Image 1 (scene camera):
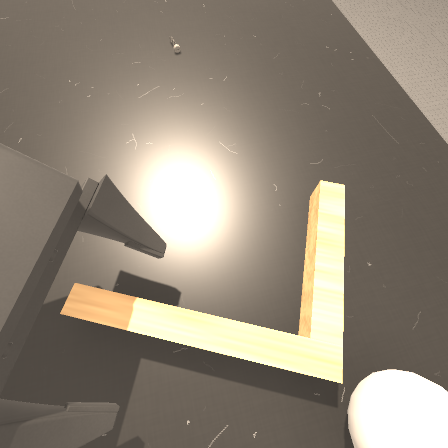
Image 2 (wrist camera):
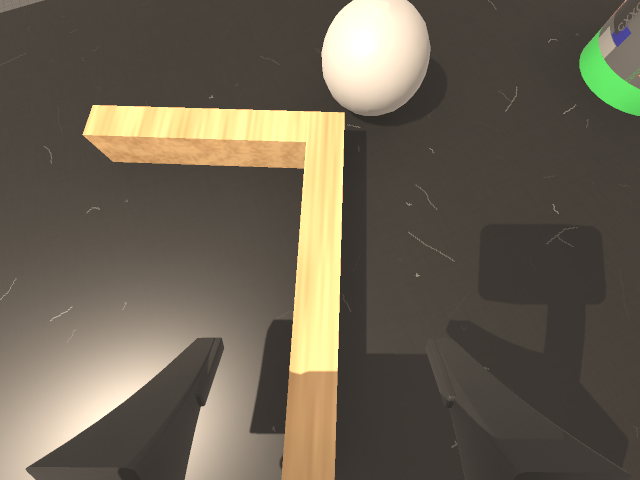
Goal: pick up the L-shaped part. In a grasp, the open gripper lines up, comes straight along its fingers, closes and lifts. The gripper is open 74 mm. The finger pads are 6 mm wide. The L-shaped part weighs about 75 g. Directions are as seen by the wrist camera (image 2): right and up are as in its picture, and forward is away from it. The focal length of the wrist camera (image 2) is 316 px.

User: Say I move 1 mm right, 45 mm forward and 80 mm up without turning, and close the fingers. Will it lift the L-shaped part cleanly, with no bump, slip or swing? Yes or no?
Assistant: Yes

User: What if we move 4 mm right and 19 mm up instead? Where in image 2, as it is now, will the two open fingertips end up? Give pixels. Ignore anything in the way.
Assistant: [234, 290] and [437, 290]

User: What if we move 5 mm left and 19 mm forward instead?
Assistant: [225, 327] and [399, 328]
